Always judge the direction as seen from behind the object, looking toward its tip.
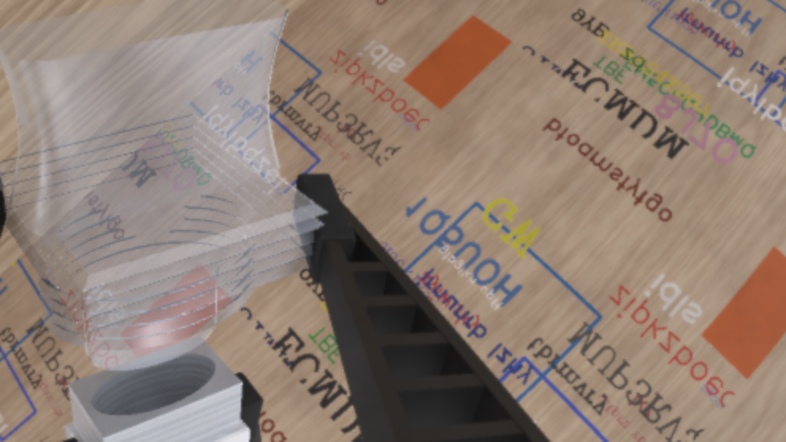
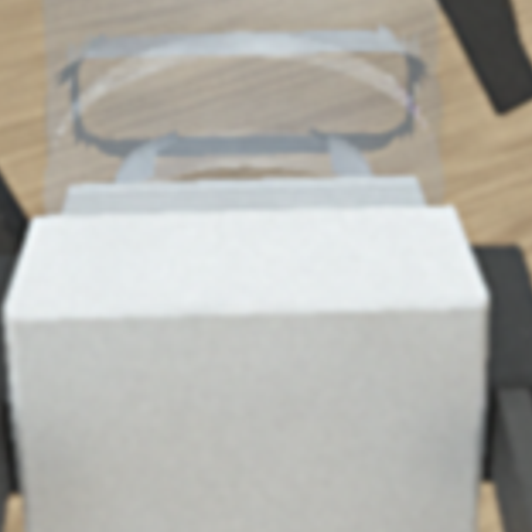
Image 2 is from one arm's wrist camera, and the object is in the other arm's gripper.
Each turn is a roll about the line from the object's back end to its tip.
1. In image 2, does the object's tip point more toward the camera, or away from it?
Toward
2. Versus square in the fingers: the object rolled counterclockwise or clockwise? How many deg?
Counterclockwise, 27°
